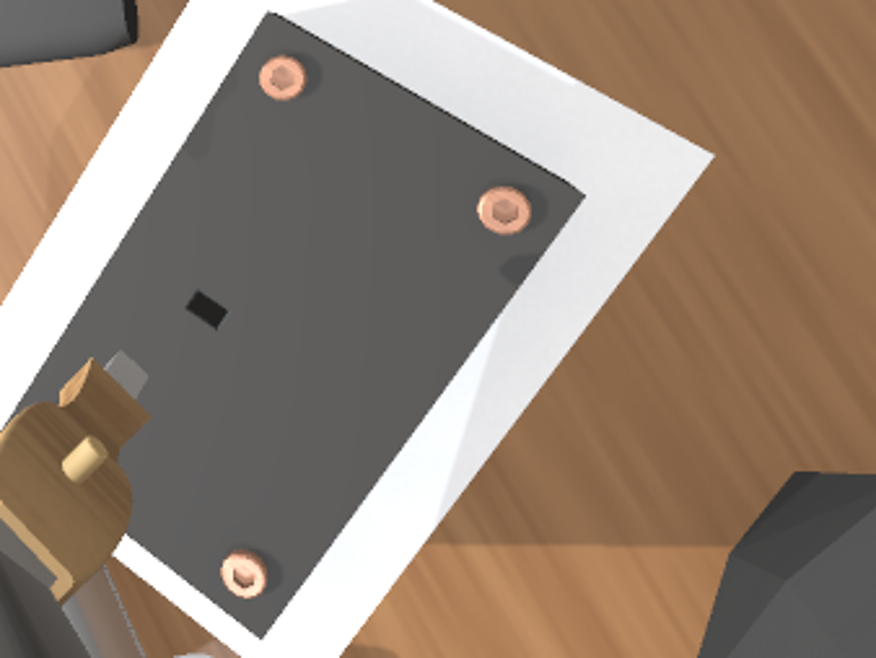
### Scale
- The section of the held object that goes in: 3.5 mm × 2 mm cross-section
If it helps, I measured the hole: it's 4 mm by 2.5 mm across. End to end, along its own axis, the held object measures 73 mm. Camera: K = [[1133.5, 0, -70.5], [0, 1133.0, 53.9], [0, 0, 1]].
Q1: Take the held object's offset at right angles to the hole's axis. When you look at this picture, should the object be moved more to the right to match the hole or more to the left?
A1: right
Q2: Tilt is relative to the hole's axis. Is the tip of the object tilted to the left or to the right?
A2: The tip is tilted to the left.
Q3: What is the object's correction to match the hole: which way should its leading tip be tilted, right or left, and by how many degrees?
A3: Right, 2 degrees
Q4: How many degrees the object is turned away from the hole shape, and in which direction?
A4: 10° clockwise
